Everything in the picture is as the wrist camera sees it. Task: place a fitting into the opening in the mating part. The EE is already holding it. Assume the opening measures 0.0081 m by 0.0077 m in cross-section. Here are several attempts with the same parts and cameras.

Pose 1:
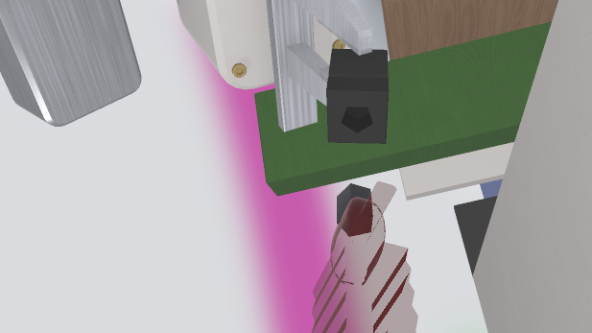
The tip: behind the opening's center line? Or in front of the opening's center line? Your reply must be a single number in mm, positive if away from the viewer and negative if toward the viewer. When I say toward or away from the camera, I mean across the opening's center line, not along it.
6.2

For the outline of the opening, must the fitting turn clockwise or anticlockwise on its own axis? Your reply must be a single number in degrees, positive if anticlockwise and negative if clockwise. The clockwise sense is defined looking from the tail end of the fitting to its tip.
21

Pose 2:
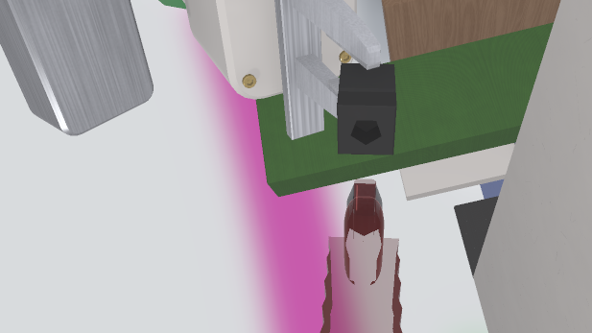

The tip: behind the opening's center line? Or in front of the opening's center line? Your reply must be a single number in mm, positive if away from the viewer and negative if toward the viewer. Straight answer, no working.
0.0

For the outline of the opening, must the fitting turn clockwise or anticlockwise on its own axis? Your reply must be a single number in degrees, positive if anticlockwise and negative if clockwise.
0

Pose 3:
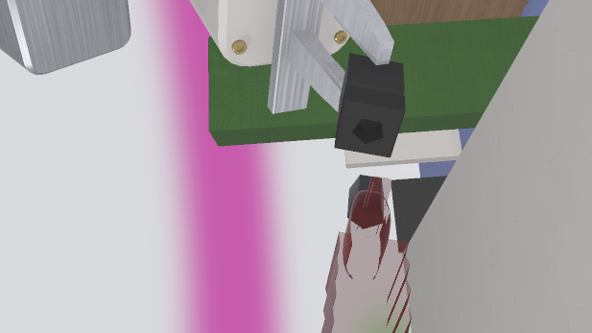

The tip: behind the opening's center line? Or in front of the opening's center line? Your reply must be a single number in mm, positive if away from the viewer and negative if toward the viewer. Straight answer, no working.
-1.3

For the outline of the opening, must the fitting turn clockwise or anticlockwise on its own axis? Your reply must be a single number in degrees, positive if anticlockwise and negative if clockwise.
-1

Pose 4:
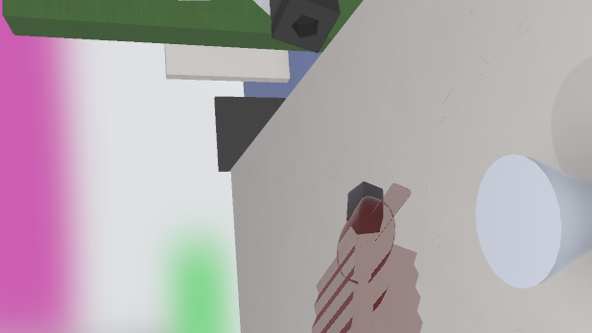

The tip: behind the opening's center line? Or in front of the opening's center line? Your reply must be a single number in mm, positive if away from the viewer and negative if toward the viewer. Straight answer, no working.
1.3

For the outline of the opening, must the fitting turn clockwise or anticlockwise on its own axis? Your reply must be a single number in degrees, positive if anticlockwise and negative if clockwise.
-1

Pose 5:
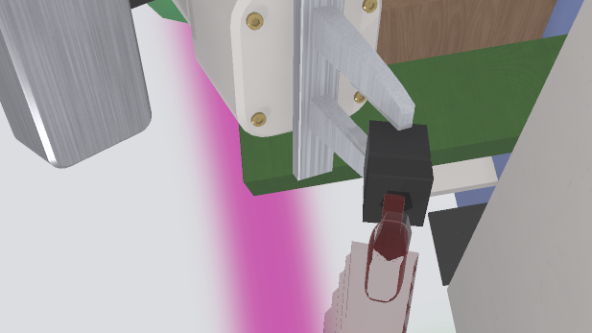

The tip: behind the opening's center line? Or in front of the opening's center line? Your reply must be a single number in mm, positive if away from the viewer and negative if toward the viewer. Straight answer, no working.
2.0

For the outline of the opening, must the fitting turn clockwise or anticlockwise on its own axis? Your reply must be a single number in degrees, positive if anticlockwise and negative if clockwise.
-2

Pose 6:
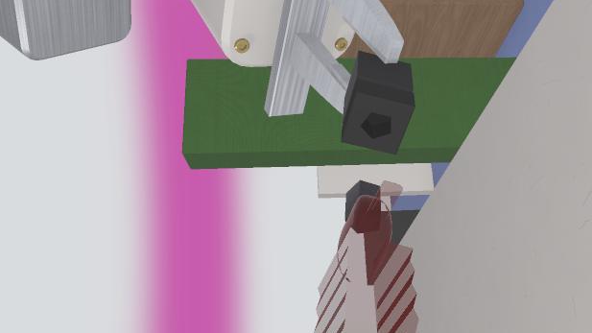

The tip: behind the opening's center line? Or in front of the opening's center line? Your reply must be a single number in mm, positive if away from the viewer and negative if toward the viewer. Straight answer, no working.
3.0

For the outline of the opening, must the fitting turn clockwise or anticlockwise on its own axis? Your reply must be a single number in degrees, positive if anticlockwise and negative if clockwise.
5

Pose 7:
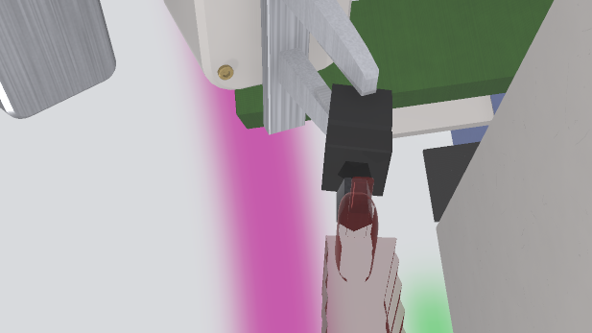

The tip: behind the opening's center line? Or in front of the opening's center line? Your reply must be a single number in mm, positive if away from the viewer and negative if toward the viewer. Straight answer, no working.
-1.4

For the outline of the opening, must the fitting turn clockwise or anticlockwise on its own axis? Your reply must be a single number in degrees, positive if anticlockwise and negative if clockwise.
-1

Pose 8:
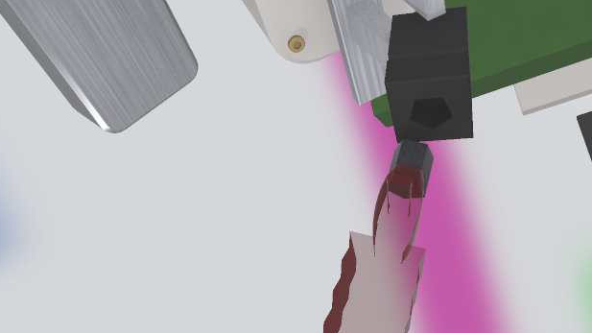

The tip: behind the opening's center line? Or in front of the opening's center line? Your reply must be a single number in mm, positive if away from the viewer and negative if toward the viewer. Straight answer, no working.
7.4

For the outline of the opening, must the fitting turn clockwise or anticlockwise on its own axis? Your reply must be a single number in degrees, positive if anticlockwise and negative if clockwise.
11
